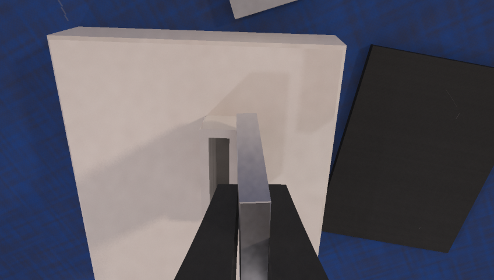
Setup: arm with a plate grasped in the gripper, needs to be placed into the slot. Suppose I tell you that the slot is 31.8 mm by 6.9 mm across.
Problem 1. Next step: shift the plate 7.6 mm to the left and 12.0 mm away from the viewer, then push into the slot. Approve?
Not yet. Tilt the plate's back end 5 degrees to the left, pivoting on its leading end. Then make that move, and push it straight in.
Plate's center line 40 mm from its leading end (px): [253, 243]
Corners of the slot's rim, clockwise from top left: [208, 137], [229, 138], [228, 218], [210, 217]
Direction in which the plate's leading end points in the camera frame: [-0.04, -0.44, 0.90]
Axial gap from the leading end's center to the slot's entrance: 2.8 mm
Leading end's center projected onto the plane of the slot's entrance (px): [247, 153]
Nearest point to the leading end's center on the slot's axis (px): [218, 184]
